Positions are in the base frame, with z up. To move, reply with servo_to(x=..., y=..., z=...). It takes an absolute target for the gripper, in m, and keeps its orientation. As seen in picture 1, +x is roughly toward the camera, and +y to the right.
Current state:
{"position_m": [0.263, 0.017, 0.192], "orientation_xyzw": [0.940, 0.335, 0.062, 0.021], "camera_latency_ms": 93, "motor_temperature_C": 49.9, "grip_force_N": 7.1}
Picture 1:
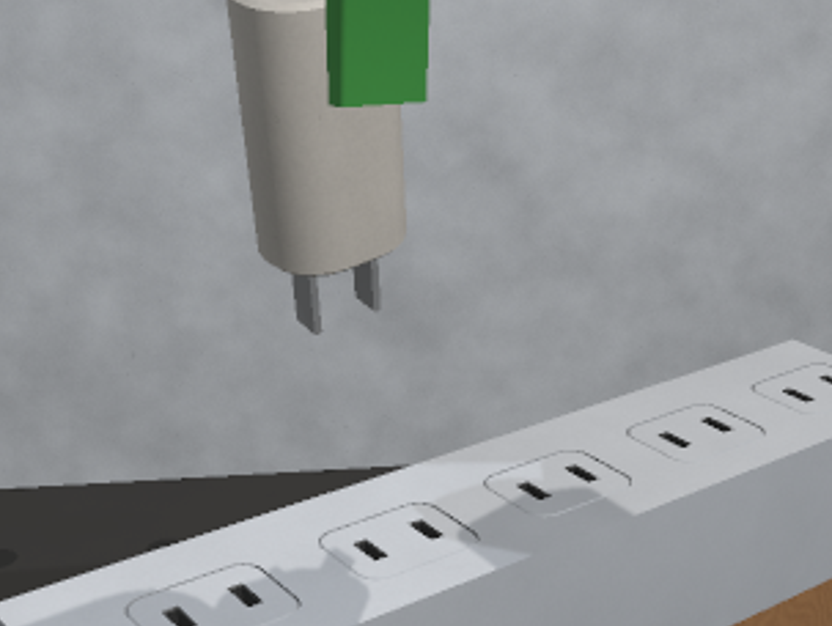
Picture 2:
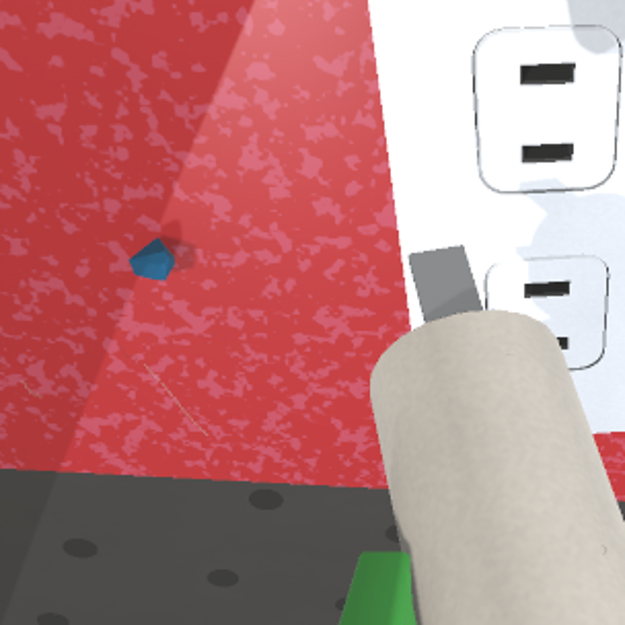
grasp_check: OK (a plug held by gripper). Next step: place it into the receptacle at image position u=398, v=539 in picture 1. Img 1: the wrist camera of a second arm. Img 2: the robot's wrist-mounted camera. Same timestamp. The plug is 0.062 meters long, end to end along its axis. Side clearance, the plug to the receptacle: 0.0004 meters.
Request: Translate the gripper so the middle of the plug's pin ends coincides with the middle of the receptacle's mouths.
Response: servo_to(x=0.276, y=0.028, z=0.152)
